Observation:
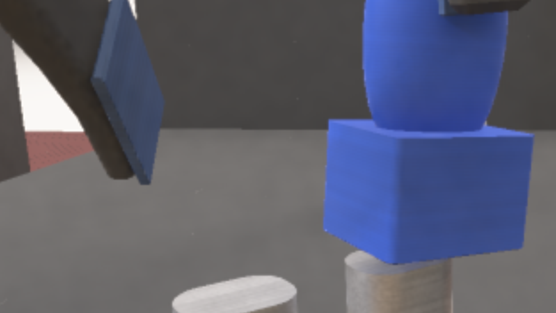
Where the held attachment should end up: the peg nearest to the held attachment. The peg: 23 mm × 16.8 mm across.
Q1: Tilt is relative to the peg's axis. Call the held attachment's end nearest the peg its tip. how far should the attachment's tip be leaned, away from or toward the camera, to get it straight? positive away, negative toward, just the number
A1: +3°
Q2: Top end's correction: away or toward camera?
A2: toward
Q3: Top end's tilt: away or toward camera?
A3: away
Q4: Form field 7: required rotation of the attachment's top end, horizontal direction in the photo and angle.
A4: Left, 5°
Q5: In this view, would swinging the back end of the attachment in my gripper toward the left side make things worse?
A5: No
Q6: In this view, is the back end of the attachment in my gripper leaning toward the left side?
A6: No
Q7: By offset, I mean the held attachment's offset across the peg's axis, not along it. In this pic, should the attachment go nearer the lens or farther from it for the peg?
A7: Farther
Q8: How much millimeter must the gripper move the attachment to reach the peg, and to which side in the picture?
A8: 4.8 mm to the left
